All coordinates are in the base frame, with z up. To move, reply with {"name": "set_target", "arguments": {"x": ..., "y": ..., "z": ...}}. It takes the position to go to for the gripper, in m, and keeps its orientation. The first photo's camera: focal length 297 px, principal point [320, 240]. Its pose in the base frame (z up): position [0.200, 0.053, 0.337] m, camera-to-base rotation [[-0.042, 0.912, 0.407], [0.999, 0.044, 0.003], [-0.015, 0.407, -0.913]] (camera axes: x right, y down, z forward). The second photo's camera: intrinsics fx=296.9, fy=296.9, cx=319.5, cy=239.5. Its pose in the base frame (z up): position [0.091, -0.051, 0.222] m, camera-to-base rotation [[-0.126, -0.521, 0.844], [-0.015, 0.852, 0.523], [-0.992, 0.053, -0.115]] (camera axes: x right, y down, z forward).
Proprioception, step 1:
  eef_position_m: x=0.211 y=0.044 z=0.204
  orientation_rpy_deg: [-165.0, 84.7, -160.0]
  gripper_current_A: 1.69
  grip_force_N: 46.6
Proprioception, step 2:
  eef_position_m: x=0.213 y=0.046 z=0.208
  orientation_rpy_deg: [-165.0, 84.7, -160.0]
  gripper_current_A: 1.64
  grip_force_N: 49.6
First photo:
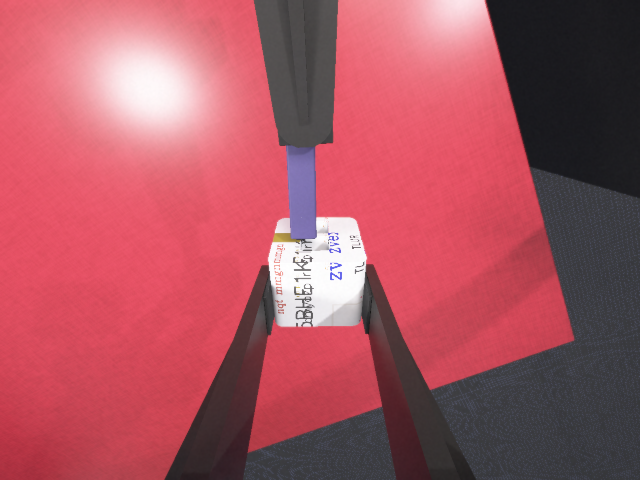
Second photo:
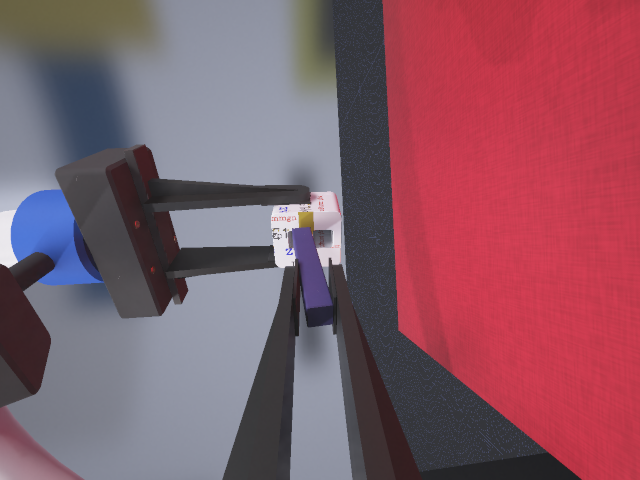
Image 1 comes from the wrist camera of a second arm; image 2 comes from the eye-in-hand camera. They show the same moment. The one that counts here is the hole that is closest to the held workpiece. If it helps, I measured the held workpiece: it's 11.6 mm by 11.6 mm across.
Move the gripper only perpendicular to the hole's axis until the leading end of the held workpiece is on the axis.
{"name": "set_target", "arguments": {"x": 0.213, "y": 0.051, "z": 0.210}}
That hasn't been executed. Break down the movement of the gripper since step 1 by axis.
x=0.002 y=0.002 z=0.004
